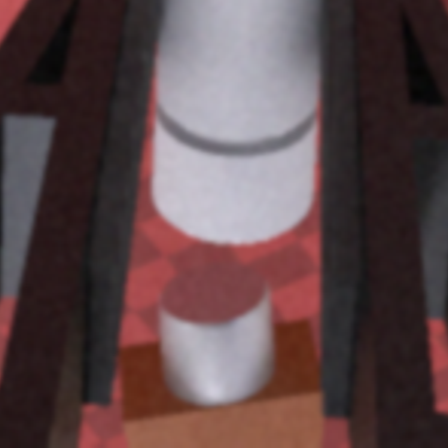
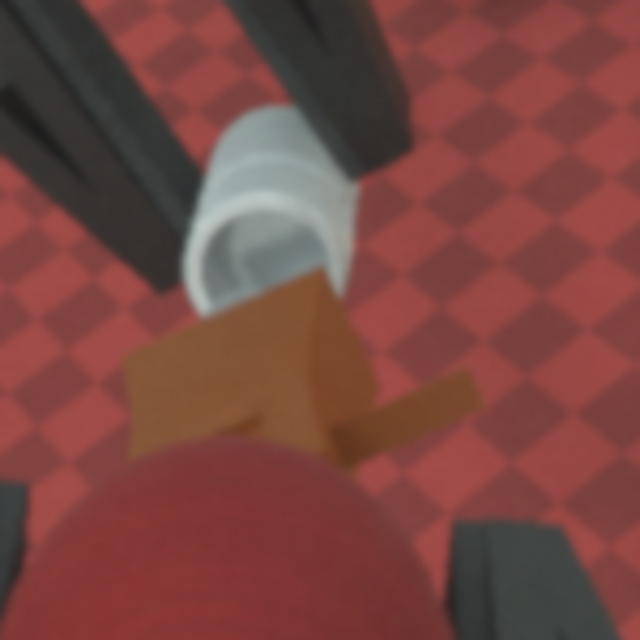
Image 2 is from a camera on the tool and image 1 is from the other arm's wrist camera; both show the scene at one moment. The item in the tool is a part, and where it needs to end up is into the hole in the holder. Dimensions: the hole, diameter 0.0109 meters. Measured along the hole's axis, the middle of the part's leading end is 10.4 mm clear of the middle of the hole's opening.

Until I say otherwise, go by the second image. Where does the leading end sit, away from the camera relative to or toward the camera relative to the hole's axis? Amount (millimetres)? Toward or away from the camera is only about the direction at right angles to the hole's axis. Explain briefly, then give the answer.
The second image: leading end at (253, 346), hole at (266, 272)
The first image: leading end at (213, 292), hole at (232, 194)
Let g be the gap along the axis, d the offset away from the second image's camera, and s the offset to the right in the second image
s ≈ 0.1 mm
In the second image it looks 5.8 mm out along the axis: 0.38 g + 0.92 d = 5.8
In the first image it looks 7.7 mm out along the axis: 0.83 g - 0.42 d - 0.38 s = 7.7
Solving: g = 10.3 mm, d = 2.0 mm
So: 2.0 mm away
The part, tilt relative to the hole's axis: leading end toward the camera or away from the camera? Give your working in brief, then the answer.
If it were straight, the part would be seen about 24° from end-on
It's seen about 16° from end-on
Its back end leans 24 - 16 = 8° toward the camera, so its leading end points away from the camera
So: away
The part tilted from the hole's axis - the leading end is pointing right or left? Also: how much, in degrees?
2° left
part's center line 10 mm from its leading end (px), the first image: (222, 402)
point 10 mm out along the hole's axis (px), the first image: (227, 300)
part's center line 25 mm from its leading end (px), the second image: (244, 449)
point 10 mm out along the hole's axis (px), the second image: (256, 321)
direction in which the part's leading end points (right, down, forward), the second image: [0.02, -0.04, 1.00]
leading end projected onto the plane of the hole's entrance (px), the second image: (262, 294)
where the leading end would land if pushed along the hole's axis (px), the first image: (218, 183)
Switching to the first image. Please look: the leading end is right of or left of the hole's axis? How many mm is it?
1.2 mm left
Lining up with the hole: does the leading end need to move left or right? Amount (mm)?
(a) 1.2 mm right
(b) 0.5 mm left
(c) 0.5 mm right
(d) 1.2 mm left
a
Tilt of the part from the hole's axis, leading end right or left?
left
